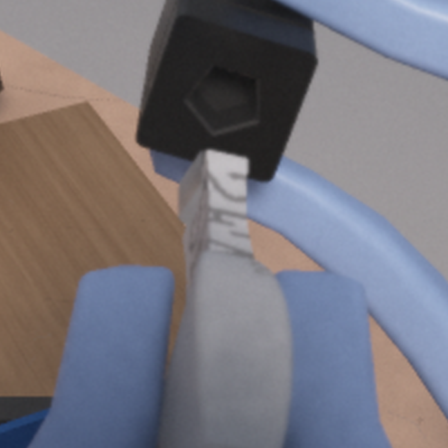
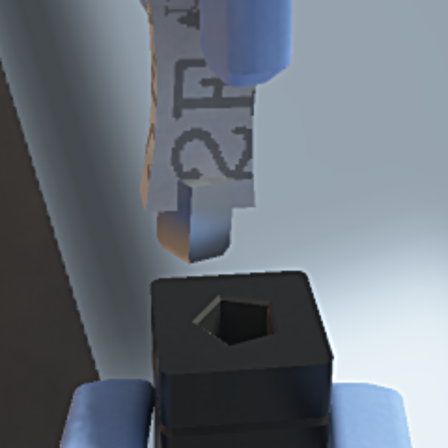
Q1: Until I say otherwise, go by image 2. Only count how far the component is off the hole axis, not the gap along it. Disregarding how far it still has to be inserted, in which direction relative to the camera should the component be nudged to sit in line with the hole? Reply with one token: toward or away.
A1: away

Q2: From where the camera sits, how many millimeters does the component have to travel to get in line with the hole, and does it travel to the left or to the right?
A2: 4 mm, to the right

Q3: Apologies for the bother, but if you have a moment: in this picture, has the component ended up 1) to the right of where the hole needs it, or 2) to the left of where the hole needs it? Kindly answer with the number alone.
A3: 2

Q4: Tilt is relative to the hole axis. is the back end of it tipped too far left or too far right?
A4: right

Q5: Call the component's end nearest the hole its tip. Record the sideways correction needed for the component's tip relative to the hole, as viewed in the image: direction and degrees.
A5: Right, 3°

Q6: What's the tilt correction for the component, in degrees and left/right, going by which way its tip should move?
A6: 3° right

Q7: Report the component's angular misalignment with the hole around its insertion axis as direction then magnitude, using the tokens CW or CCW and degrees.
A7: CCW 4

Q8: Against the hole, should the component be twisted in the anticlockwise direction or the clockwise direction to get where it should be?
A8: clockwise

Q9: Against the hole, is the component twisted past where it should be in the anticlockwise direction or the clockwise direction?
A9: anticlockwise
